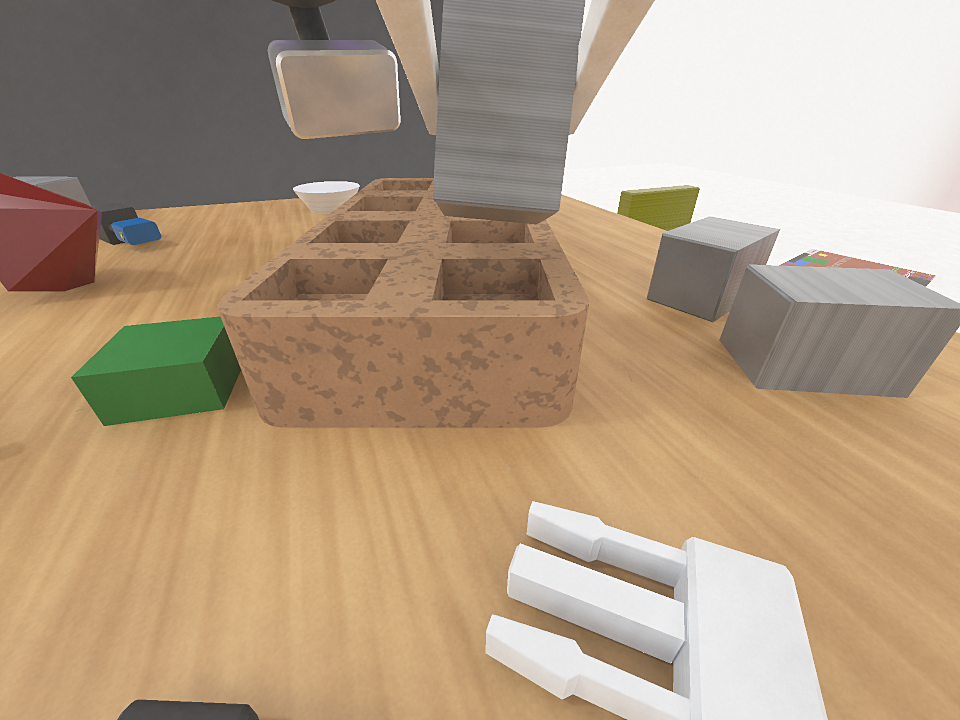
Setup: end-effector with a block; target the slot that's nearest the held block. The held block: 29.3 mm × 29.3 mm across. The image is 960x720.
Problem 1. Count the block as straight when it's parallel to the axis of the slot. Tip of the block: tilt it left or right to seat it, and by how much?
Right by 4°

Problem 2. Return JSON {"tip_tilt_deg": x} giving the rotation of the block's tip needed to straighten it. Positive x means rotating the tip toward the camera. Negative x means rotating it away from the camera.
{"tip_tilt_deg": -19}

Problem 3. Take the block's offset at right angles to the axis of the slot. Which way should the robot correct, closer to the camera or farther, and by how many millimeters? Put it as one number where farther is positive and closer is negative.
-5.3 mm

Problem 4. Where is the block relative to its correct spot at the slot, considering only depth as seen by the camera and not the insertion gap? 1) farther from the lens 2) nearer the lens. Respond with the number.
1
